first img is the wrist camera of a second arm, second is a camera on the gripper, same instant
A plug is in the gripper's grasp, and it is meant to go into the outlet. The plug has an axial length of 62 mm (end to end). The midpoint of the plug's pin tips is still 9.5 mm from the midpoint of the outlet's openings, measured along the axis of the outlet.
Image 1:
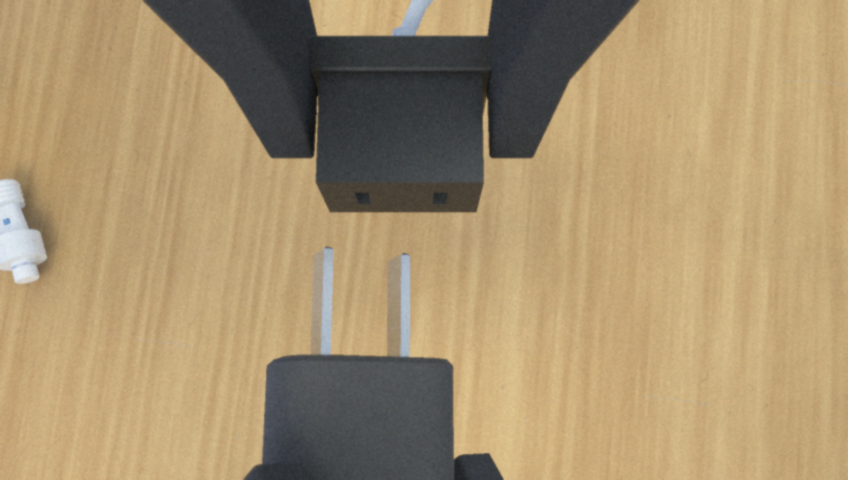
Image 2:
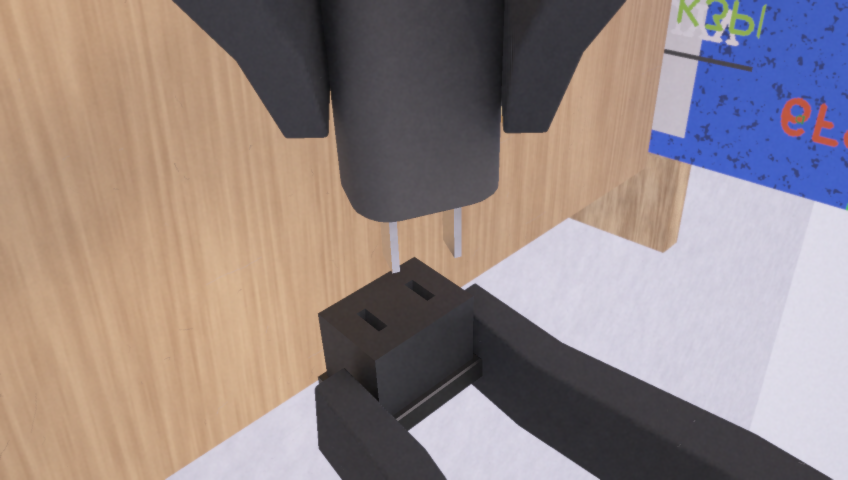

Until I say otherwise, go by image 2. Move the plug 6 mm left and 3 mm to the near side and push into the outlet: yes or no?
No. Twist the plug 22.8° counterclockwise, as seen from its back end. Then make that move, and slide it straight in.

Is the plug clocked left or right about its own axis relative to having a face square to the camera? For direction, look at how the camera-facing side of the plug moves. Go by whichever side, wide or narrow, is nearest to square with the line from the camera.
right

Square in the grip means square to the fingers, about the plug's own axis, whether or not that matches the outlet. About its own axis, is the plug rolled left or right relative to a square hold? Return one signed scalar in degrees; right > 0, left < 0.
+19.9
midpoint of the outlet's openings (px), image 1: [401, 198]
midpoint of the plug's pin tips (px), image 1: [361, 253]
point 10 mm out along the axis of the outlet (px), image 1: [401, 257]
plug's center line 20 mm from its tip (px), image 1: [359, 379]
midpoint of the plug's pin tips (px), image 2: [422, 256]
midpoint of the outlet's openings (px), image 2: [396, 304]
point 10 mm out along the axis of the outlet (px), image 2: [393, 266]
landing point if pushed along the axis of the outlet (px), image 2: [423, 293]
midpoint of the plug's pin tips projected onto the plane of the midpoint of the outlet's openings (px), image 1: [362, 196]

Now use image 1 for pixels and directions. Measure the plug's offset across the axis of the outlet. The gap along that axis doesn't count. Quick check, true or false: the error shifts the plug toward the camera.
True

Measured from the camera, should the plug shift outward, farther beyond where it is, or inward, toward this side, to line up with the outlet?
Outward
